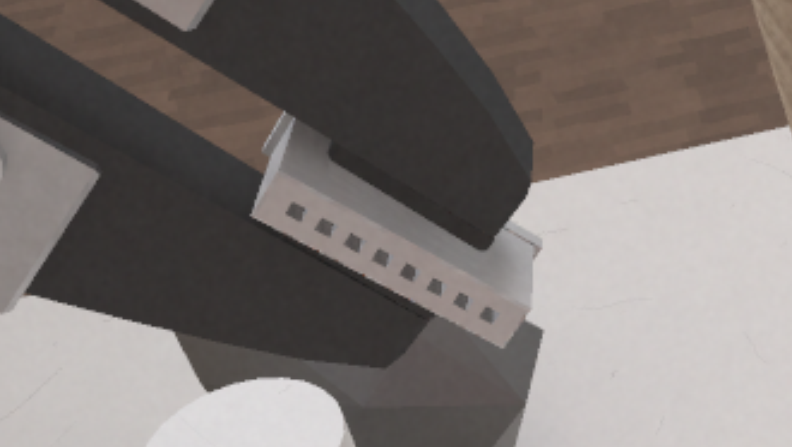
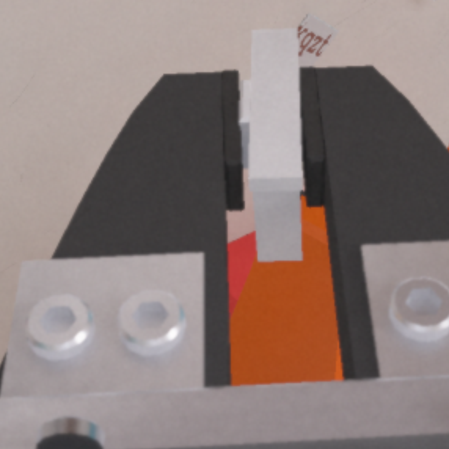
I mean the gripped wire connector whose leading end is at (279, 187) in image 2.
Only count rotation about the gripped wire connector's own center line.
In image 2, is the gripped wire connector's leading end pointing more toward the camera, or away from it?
away
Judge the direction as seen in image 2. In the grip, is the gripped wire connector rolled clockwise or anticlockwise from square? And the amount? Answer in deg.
clockwise, 3°
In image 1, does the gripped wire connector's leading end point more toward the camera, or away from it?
toward
